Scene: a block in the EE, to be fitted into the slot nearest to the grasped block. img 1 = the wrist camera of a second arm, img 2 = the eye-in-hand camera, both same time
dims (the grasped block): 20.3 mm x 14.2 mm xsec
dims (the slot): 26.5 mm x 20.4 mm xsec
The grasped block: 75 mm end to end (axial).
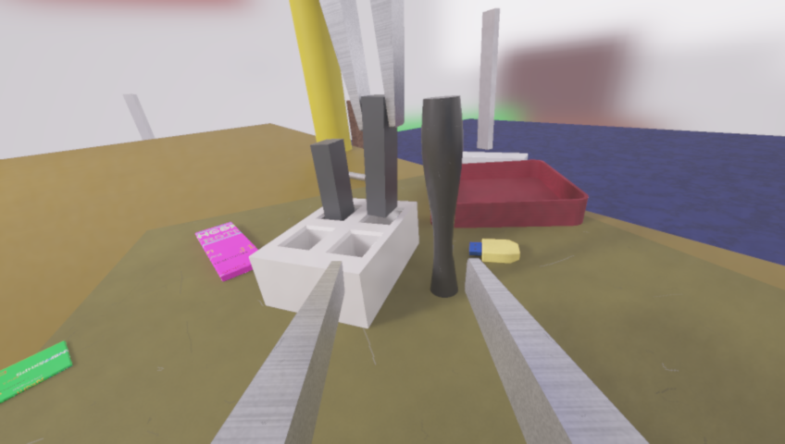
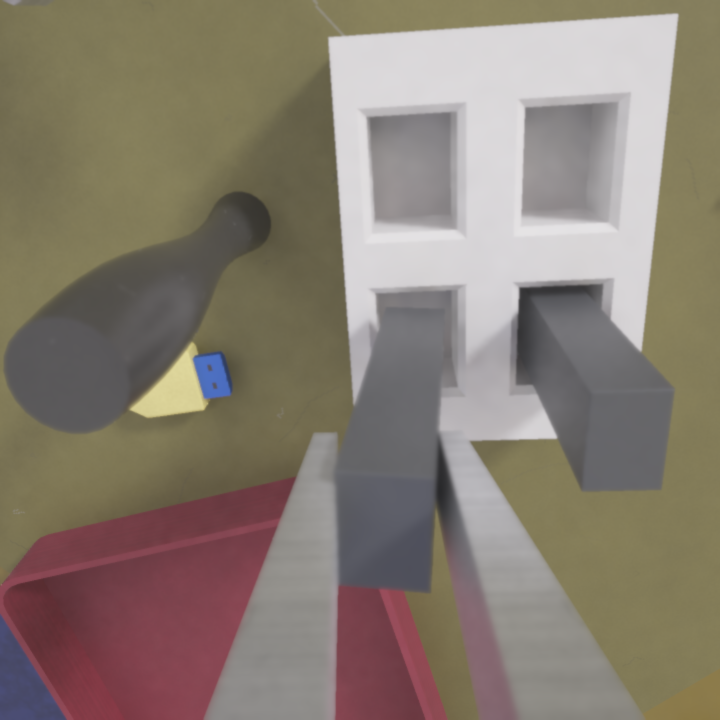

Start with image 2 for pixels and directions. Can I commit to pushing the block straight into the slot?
No. Swing the block's back end 5° to the right, pivoting on its leading end. Turn it 3° anticlockwise, as seen from its back end. Then push it straight in.
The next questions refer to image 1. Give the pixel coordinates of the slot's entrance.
[382, 214]
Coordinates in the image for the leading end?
[382, 210]
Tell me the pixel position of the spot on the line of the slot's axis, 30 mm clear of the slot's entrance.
[377, 174]
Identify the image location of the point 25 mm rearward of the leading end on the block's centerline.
[381, 176]
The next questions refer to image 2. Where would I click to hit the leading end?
[414, 346]
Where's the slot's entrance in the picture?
[417, 344]
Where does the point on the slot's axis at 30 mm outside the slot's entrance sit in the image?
[422, 395]
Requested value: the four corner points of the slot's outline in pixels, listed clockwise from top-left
[374, 295], [458, 291], [458, 390], [379, 392]
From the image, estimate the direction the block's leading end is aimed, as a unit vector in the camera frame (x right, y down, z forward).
[0.13, -0.38, 0.91]
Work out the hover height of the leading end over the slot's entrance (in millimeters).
3.6
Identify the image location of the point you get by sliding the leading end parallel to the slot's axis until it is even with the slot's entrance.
[414, 341]
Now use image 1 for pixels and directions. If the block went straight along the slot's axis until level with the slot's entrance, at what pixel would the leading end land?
[383, 215]
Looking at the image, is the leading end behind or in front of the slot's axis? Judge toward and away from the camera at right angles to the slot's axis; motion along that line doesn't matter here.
in front
